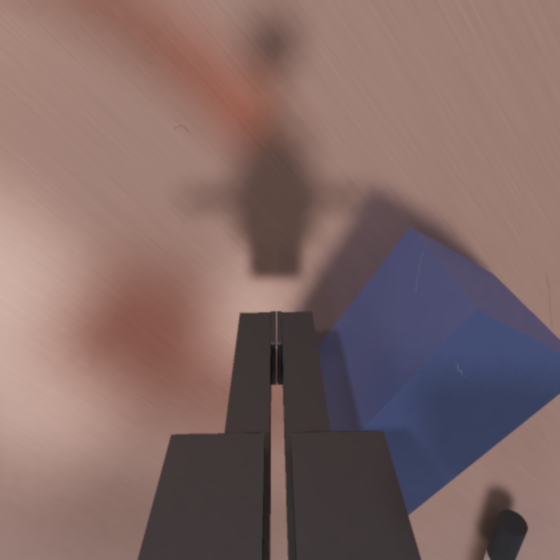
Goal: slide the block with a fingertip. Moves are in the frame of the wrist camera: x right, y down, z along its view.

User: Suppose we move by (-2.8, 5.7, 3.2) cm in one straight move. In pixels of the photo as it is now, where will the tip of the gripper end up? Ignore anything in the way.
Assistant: (214, 448)

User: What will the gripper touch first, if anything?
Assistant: Nothing

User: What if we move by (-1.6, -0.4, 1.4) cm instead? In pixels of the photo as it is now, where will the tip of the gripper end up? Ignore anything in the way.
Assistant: (237, 316)

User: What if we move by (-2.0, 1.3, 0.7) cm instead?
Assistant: (224, 363)

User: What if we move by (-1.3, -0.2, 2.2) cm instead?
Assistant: (246, 318)

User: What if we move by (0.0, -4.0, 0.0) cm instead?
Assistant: (276, 220)

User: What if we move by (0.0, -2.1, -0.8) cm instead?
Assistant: (276, 273)
